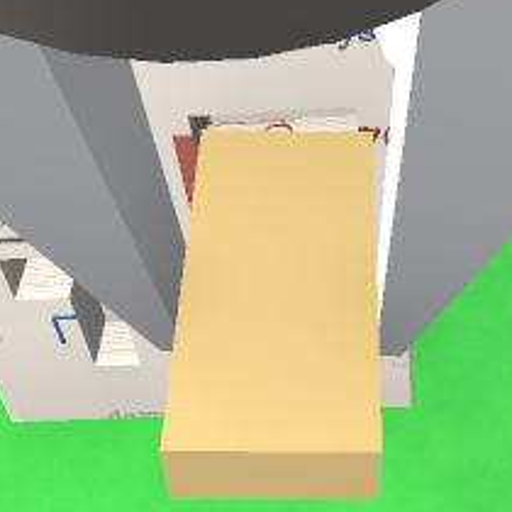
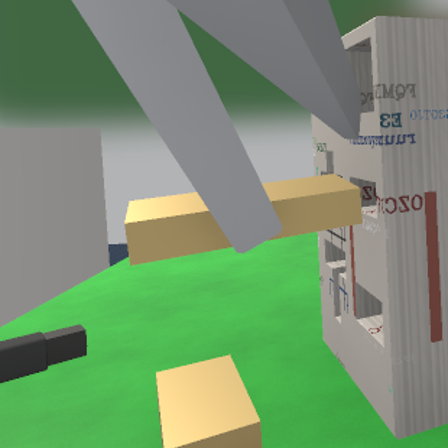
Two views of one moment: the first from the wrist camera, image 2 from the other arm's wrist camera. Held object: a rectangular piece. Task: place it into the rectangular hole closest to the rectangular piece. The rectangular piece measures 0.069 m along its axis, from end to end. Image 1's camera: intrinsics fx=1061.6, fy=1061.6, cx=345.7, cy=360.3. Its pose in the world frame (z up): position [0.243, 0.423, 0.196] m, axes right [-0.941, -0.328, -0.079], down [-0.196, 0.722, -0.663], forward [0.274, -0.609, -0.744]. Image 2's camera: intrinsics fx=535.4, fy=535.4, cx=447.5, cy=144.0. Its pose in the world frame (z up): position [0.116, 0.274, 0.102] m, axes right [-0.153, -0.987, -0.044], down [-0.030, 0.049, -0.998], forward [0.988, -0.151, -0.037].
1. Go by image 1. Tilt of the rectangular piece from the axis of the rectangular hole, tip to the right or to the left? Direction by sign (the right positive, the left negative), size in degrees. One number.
-1
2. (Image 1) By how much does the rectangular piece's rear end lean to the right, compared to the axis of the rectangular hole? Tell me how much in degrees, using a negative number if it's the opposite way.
1
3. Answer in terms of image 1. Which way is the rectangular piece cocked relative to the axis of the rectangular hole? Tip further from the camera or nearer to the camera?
nearer
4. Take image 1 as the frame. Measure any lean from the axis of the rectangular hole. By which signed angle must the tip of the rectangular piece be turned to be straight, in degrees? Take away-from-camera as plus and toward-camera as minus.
+3°
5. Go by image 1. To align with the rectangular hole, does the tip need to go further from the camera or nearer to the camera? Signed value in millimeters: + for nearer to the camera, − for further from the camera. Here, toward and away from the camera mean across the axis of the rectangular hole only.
-1.2
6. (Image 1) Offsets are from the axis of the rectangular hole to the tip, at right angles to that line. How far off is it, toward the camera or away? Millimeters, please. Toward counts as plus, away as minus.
+1.2 mm
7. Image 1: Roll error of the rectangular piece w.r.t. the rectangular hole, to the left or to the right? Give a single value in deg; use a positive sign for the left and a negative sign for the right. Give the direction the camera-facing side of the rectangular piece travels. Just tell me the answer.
-6
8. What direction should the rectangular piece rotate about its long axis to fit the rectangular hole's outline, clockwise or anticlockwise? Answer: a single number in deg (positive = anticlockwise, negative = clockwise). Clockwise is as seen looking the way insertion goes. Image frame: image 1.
6
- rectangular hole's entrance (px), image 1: (275, 140)
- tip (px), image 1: (288, 157)
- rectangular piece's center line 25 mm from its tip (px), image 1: (283, 255)
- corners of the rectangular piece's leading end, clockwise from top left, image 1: (201, 129), (373, 132), (370, 184), (207, 182)
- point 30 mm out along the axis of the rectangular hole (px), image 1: (265, 248)
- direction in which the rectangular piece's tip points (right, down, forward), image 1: [0.00, -0.78, 0.63]
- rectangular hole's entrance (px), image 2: (362, 196)
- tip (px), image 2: (347, 196)
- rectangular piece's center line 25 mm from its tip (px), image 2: (277, 207)
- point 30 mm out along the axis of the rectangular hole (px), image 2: (280, 204)
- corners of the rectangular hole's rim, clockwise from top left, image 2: (349, 176), (375, 182), (377, 218), (351, 208)
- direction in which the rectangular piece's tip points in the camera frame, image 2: [0.88, -0.11, 0.46]
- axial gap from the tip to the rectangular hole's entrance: 6.6 mm
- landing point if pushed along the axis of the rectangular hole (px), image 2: (364, 195)
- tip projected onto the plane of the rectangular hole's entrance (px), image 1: (289, 136)
